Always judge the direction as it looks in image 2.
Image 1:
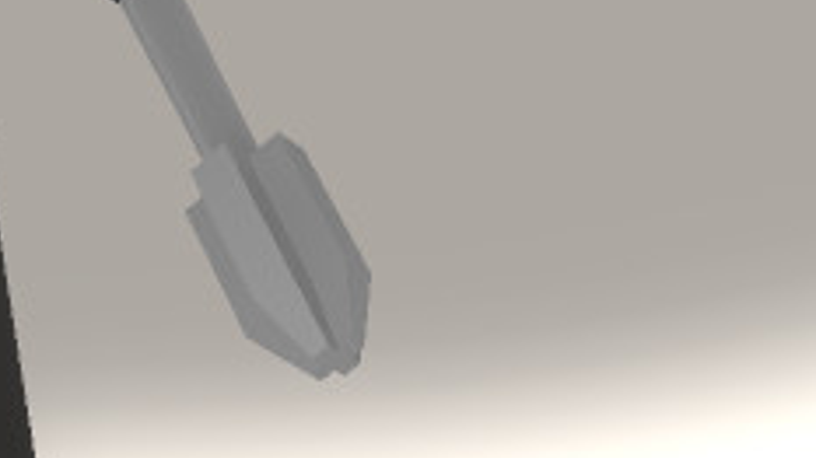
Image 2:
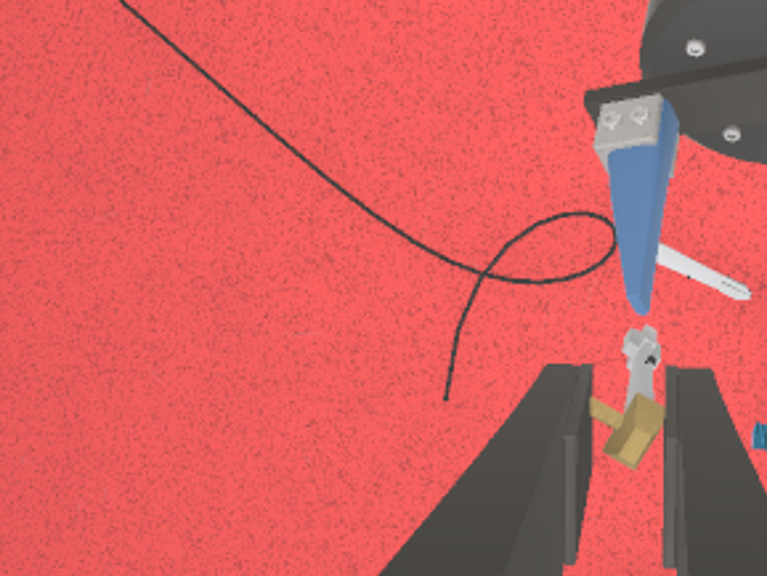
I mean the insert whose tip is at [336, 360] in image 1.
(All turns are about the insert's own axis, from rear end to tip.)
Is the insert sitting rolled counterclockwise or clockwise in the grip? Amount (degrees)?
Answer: 30 degrees clockwise

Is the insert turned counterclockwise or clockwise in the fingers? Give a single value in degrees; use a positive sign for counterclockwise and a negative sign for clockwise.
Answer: -30

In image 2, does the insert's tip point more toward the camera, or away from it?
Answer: Away

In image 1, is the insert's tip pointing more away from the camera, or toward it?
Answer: Toward
